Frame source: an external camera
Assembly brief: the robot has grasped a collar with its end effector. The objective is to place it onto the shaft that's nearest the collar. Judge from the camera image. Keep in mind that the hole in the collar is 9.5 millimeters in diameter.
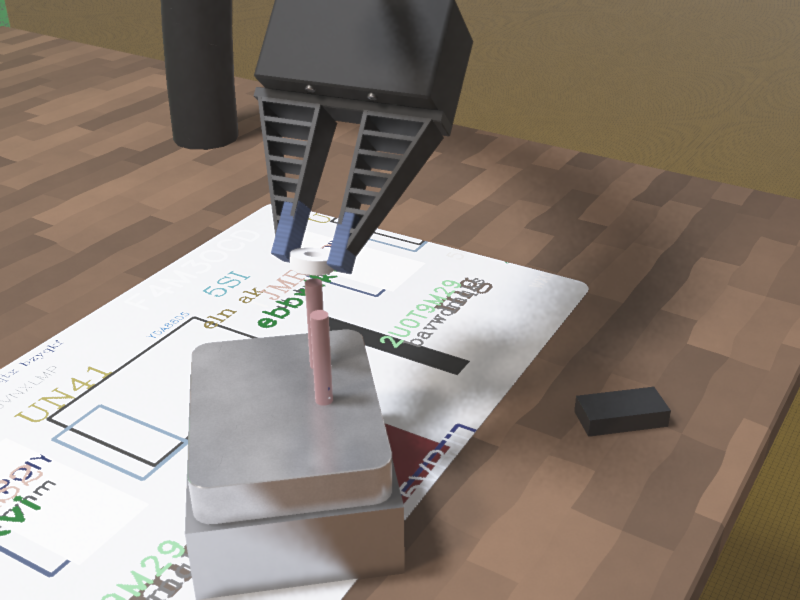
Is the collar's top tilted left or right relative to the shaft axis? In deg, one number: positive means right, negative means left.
6

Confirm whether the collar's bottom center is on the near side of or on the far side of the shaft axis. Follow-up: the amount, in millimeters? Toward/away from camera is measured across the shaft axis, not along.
Far side, 1.1 mm

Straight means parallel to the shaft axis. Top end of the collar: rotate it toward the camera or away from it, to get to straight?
Toward

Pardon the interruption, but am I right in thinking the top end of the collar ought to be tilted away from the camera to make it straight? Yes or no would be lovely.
No

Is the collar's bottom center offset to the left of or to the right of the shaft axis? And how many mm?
Left, 0.1 mm
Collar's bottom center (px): [312, 268]
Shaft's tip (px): [313, 282]
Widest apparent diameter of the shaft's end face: 18 px
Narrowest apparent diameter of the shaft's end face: 9 px
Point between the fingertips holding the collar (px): [311, 264]
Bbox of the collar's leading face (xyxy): [289, 261, 334, 275]
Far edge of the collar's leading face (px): [311, 261]
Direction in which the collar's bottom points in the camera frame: [-0.09, 0.94, 0.33]
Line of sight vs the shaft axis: 60 degrees
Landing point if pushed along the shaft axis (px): [313, 281]
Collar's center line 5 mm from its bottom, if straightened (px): [311, 259]
